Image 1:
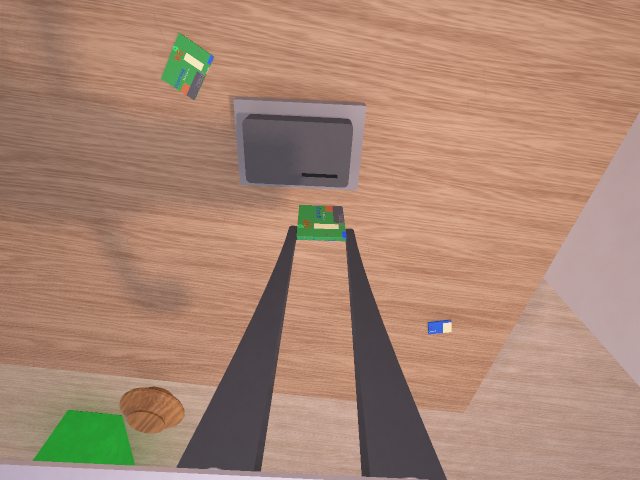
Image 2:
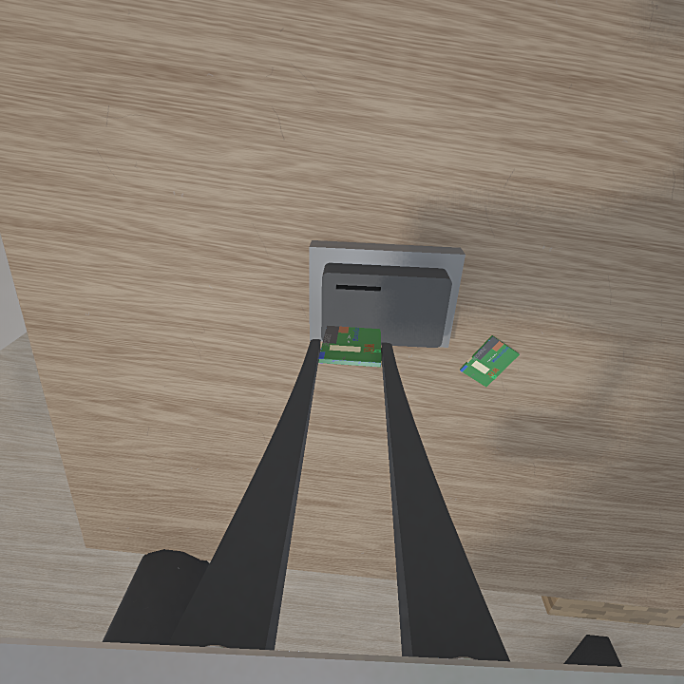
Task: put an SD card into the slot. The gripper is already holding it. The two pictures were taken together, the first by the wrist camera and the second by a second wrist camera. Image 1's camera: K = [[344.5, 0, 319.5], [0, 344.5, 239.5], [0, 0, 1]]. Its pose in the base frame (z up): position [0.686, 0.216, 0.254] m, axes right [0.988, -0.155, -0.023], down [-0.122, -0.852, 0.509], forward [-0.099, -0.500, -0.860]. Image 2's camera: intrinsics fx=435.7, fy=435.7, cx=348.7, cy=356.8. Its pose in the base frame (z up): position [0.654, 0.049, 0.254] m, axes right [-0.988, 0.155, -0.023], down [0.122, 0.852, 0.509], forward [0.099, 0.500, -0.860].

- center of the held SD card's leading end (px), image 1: (320, 207)
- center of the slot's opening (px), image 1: (319, 175)
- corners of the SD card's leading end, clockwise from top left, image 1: (299, 204), (342, 206), (342, 209), (299, 207)
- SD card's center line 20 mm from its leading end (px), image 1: (321, 225)
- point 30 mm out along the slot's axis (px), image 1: (318, 192)
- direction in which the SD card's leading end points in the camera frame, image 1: [-0.01, -0.56, 0.83]
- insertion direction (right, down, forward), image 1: [0.02, -0.51, 0.86]
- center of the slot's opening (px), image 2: (358, 287)
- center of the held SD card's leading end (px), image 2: (353, 329)
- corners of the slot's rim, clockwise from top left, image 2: (336, 284), (380, 286), (380, 291), (335, 289)
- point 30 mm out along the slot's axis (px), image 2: (358, 310)
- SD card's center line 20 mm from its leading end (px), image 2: (351, 349)
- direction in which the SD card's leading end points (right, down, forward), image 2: [0.05, -0.46, 0.89]
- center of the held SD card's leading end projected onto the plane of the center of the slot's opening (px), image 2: (354, 287)
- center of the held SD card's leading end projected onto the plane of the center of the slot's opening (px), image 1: (322, 175)
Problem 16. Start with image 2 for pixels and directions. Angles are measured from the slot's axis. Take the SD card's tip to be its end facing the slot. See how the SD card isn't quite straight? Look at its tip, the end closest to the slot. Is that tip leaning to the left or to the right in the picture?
Right
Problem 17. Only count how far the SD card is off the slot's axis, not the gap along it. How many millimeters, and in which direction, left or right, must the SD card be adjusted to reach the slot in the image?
2 mm, right
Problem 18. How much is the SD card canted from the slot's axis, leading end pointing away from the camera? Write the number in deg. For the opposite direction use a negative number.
+3.3
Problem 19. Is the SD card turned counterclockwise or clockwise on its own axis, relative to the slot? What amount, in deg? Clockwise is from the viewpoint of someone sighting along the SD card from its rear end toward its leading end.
0.0°
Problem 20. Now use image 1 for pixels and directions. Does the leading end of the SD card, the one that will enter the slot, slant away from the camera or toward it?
toward
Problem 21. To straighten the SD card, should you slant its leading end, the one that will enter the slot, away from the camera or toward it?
away
